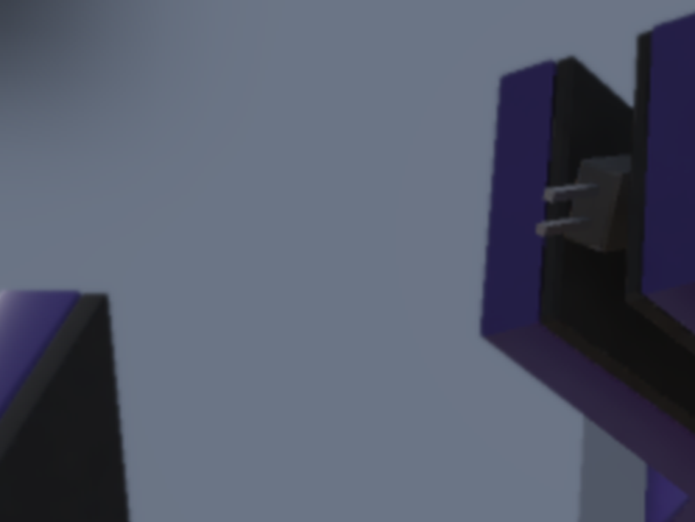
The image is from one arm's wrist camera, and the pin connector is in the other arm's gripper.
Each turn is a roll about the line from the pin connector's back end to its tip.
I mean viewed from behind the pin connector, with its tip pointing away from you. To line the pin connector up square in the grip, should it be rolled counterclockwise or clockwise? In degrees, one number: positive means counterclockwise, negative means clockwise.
-30.7
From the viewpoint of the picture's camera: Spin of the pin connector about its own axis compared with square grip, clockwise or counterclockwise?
Clockwise
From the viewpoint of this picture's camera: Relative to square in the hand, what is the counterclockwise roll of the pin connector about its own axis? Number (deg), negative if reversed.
-30.7
